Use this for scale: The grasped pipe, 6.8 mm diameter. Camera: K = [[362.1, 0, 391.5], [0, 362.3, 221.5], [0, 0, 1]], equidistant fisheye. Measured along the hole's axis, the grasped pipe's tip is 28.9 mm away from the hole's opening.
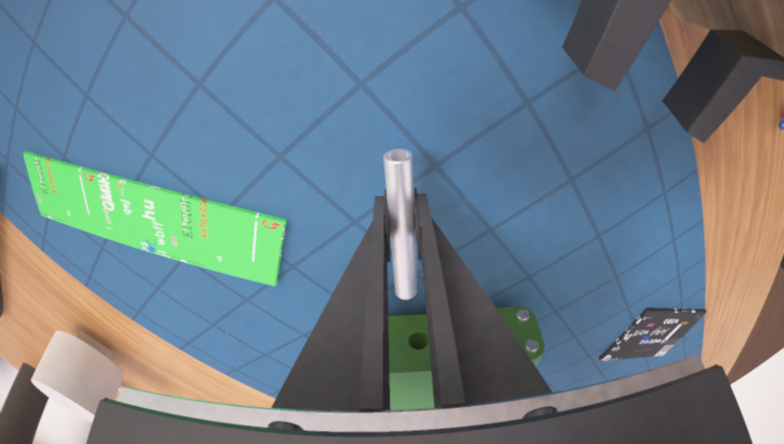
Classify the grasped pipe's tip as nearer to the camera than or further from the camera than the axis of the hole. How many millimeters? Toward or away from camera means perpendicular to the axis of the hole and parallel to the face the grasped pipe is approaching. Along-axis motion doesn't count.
0.4 mm further
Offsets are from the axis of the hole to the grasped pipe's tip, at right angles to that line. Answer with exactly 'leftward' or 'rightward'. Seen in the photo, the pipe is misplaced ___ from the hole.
leftward
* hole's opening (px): (418, 340)
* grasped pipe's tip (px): (406, 291)
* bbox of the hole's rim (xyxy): [407, 332, 428, 349]
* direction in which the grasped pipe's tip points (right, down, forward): [0.06, 0.78, 0.62]
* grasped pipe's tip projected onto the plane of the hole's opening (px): (408, 340)
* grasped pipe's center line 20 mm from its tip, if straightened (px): (403, 244)
